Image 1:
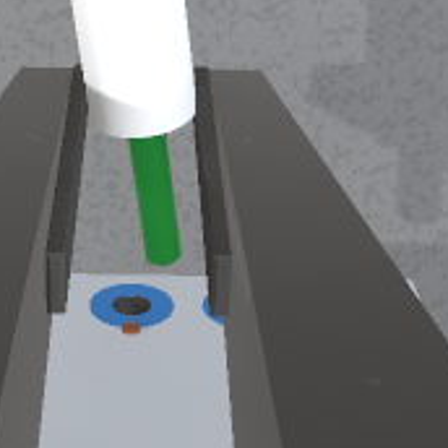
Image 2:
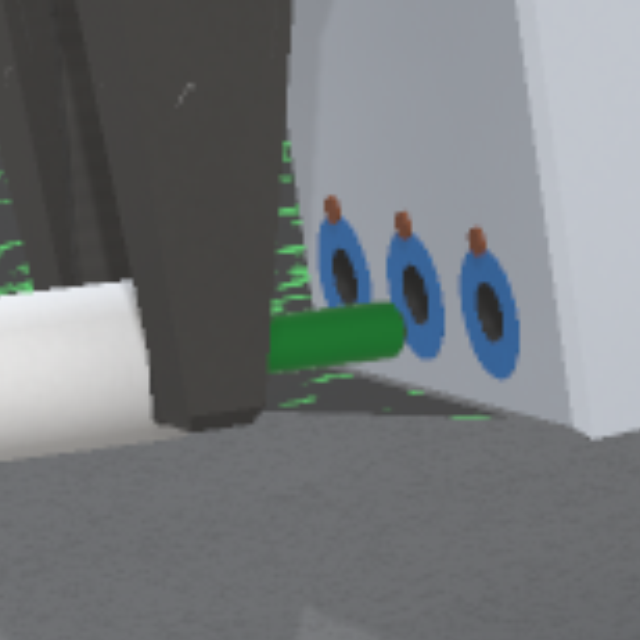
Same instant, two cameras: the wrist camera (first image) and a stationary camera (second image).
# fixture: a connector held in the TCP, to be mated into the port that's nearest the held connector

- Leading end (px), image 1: (164, 258)
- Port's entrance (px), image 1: (131, 305)
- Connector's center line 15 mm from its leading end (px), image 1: (147, 137)
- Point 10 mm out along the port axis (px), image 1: (132, 222)
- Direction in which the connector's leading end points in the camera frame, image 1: [0.13, 0.90, 0.42]
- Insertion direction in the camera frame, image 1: [-0.01, 0.95, 0.32]
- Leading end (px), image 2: (395, 328)
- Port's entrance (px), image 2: (489, 312)
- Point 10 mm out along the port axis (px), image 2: (357, 341)
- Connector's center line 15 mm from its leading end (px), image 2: (207, 352)
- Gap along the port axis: 6 mm
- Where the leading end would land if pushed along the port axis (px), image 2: (469, 312)
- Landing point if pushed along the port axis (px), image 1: (163, 304)
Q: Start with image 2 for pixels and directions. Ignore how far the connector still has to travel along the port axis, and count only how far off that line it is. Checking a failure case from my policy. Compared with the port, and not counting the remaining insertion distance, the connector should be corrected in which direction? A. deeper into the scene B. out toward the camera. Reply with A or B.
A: B
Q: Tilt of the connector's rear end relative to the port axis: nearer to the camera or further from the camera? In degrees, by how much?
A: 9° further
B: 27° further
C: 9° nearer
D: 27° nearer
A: C
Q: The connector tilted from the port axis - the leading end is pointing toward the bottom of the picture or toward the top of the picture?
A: Down
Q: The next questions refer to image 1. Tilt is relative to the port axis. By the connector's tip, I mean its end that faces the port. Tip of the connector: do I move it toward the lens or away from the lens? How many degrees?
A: Toward the lens, 6°
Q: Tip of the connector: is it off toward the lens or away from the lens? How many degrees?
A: Away from the lens, 6°
